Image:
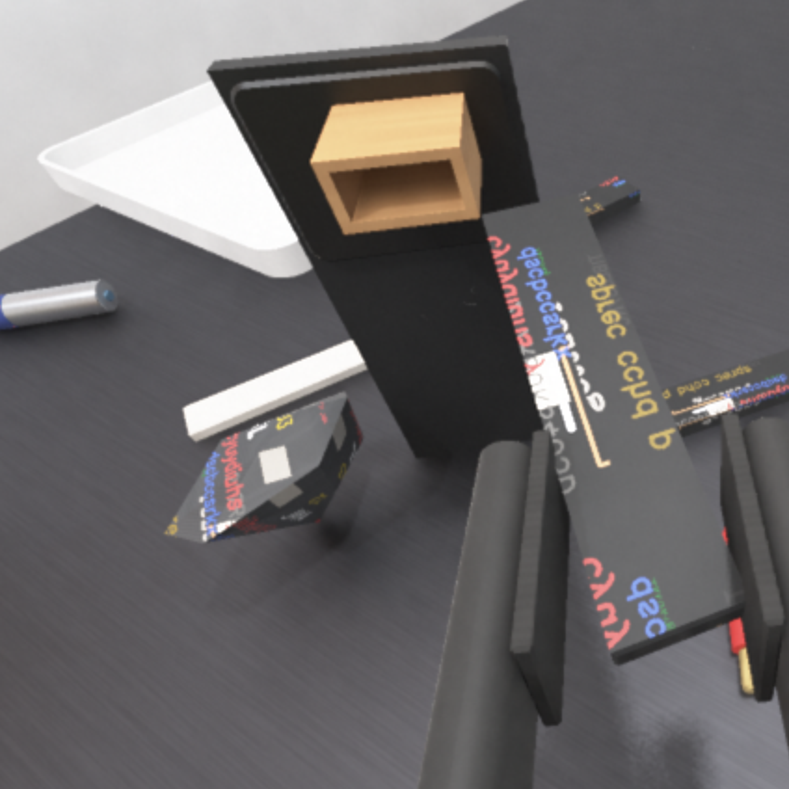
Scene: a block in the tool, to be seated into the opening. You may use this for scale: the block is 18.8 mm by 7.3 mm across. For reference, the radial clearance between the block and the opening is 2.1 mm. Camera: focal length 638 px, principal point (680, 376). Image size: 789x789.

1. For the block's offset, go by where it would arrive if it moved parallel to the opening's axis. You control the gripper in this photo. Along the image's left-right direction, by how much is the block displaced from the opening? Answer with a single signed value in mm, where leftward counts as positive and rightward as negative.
-25.3 mm
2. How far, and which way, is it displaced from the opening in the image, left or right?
25.3 mm right
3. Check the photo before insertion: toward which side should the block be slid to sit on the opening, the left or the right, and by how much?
The left, 25.3 mm
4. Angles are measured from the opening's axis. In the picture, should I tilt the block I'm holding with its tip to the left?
No
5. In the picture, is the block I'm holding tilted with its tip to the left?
Yes
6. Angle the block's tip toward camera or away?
away
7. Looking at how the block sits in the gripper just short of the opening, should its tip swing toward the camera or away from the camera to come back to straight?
Its tip should swing 6° away from the camera.
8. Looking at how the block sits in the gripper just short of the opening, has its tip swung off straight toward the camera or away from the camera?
Its tip has swung 6° toward the camera.
